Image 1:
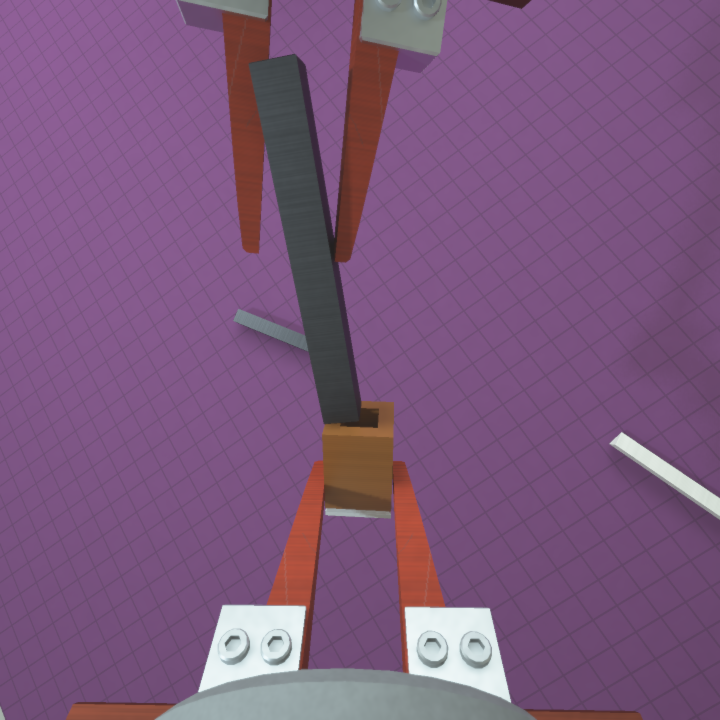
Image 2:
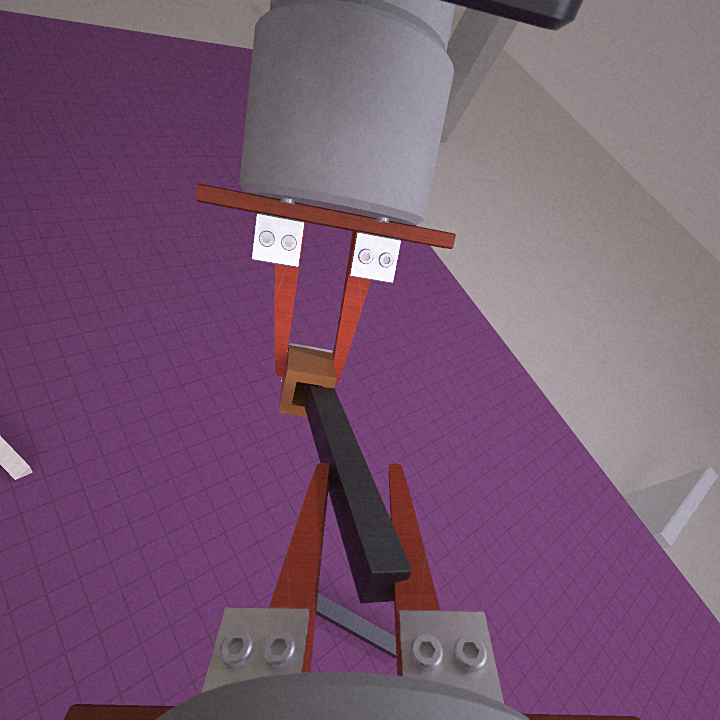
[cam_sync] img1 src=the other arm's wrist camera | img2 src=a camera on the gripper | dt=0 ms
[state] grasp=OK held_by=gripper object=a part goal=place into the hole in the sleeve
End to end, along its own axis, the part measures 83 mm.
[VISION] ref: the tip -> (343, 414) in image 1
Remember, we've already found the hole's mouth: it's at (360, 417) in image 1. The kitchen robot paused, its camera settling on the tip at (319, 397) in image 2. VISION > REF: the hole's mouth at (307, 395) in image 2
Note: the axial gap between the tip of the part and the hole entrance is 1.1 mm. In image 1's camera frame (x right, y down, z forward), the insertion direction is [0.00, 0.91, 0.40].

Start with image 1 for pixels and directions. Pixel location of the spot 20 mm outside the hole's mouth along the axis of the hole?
(360, 350)
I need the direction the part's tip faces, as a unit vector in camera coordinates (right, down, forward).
[0.15, 0.91, 0.39]
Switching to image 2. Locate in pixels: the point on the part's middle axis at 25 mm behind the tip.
(332, 435)
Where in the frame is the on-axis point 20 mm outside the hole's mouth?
(307, 423)
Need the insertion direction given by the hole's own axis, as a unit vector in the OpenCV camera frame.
[-0.12, -0.40, 0.91]
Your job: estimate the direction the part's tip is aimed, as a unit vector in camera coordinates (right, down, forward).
[-0.26, -0.42, 0.87]
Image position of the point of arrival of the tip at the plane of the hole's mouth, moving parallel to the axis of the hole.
(319, 396)
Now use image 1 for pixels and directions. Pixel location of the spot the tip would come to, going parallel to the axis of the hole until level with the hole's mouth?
(343, 417)
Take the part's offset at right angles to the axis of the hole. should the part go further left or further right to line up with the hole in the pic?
further right
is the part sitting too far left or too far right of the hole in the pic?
too far left
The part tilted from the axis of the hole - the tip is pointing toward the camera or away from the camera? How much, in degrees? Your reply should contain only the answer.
1° toward
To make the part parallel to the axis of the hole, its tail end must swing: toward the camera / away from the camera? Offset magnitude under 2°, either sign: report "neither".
neither
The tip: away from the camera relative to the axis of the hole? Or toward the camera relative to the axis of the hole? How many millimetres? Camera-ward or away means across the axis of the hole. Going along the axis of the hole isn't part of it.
0 mm
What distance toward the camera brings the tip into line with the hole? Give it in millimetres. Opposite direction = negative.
0
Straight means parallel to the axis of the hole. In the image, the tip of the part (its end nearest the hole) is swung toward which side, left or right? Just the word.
right
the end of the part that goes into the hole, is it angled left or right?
right
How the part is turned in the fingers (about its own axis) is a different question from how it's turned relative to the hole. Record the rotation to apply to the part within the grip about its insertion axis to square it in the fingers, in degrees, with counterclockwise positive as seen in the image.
+15°
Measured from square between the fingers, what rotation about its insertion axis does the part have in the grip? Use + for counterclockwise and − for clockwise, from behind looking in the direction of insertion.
-15°
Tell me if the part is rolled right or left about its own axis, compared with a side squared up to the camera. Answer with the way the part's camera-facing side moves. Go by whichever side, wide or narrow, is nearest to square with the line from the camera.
left
